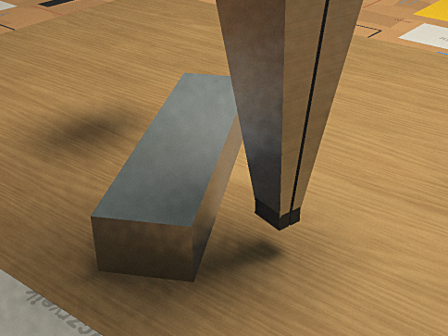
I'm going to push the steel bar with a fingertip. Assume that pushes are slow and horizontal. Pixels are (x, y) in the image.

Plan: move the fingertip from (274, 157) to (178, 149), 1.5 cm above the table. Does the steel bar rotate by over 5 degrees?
Yes.
